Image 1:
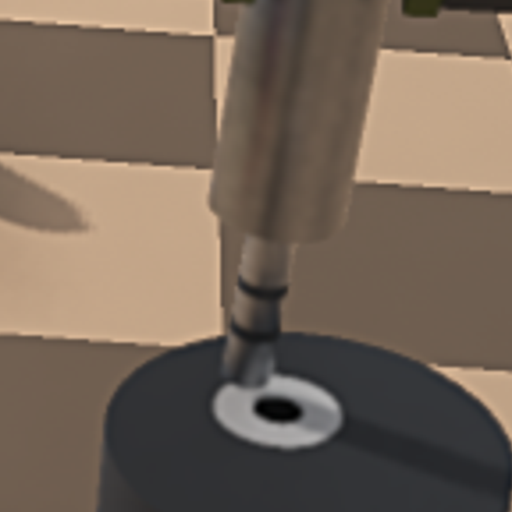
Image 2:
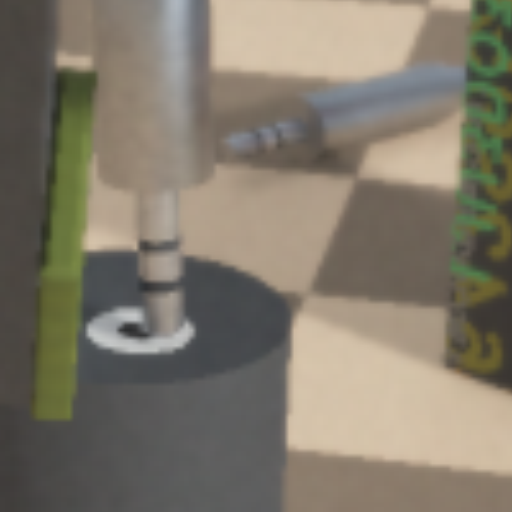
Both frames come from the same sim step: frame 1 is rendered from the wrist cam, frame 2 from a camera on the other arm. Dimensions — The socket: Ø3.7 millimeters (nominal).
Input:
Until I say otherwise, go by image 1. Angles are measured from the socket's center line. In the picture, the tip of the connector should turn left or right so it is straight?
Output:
right
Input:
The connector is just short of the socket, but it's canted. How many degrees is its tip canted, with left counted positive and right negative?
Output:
+3°
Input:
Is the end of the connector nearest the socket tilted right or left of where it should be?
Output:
left
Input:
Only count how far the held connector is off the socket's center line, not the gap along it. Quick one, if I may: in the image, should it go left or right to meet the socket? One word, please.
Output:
right
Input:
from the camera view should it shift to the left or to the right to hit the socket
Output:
to the right
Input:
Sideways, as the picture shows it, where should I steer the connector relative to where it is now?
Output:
Further right
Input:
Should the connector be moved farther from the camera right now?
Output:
No
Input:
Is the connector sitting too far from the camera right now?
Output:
Yes
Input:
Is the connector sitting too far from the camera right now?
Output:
Yes
